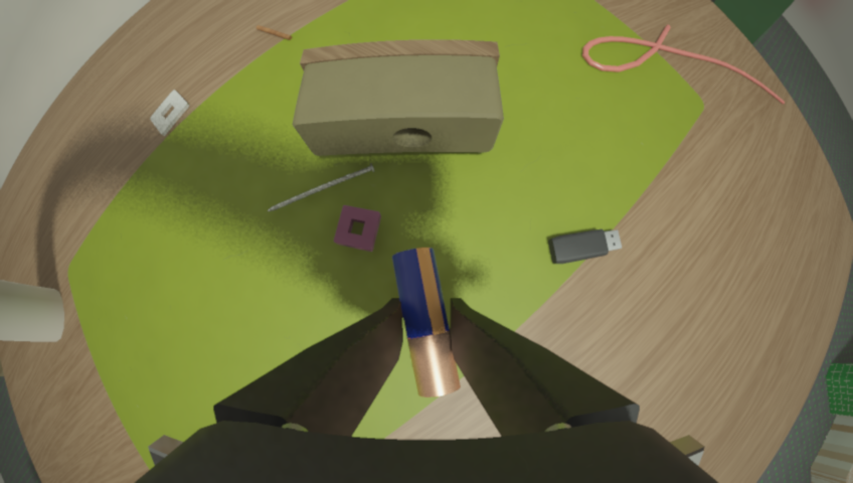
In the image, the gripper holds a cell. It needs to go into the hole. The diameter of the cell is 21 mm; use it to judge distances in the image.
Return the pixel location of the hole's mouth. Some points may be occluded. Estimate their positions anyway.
(412, 137)
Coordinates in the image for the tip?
(412, 252)
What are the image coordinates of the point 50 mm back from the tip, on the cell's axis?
(431, 352)
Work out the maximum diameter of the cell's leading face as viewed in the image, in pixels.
42 px
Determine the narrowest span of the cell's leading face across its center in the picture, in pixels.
8 px
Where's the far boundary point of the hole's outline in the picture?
(412, 147)
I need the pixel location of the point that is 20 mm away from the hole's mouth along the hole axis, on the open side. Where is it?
(411, 171)
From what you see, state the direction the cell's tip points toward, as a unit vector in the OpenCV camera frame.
[-0.19, -0.96, 0.22]
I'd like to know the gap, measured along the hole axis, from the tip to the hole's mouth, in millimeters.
61.9 mm
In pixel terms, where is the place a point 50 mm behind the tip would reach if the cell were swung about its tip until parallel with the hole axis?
(412, 354)
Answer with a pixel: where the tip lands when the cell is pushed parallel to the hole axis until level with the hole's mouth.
(413, 142)
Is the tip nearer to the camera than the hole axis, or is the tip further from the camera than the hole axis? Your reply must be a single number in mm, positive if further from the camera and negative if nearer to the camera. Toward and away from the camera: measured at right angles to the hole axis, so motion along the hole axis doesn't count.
4.6
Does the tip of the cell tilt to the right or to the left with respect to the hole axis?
Left
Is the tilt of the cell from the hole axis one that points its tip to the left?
Yes
